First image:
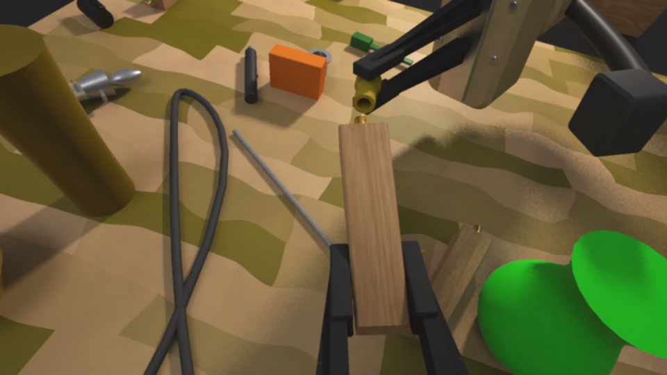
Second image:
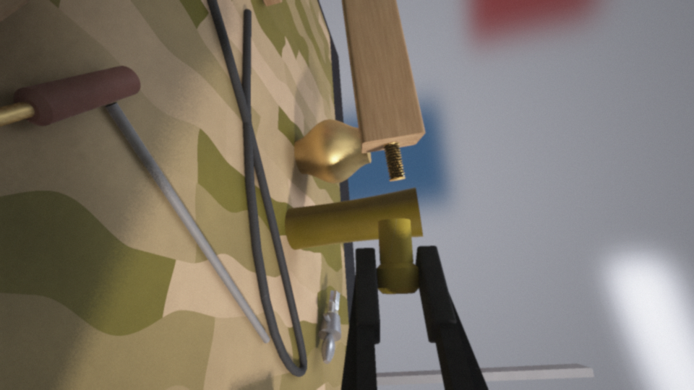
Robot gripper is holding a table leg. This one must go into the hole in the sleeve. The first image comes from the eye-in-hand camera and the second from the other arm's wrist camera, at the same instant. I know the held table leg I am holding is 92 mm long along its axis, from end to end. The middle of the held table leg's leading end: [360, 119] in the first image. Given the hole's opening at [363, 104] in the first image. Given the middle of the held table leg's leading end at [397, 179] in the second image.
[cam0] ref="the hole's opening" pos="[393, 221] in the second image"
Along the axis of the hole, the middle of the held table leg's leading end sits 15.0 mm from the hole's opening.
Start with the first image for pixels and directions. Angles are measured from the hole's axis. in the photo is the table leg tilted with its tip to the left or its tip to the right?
left
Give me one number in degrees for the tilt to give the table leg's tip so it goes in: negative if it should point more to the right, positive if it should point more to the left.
-13°
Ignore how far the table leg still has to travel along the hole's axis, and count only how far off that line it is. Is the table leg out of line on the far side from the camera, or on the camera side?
On the camera side, 2.1 mm.
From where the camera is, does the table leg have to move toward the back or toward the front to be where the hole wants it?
back
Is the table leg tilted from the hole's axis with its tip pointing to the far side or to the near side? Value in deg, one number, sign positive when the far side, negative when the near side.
-6
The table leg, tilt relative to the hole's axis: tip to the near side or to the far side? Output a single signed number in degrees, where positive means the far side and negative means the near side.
-6
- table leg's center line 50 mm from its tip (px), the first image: [369, 212]
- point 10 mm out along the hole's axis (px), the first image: [361, 116]
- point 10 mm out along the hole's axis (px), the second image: [392, 193]
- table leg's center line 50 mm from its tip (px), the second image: [374, 45]
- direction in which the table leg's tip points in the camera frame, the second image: [0.16, 0.99, -0.05]
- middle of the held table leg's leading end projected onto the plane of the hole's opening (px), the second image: [400, 221]
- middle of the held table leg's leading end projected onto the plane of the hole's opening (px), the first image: [364, 100]
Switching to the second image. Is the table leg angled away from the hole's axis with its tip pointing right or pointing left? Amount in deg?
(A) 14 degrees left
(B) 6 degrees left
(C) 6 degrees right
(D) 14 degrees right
C
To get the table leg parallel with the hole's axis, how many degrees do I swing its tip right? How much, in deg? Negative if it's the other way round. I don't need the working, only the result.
-6
